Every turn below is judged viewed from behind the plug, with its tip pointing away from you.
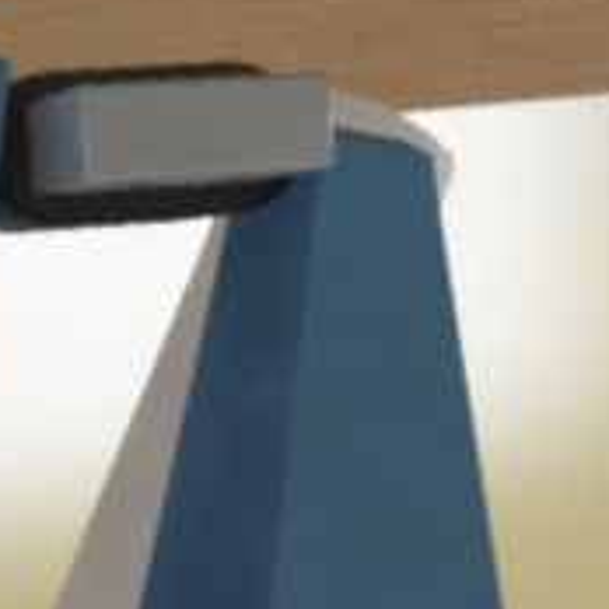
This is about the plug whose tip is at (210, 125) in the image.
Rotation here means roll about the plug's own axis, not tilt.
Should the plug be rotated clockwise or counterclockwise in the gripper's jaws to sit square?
counterclockwise

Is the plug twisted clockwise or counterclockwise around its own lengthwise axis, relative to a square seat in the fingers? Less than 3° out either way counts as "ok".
clockwise
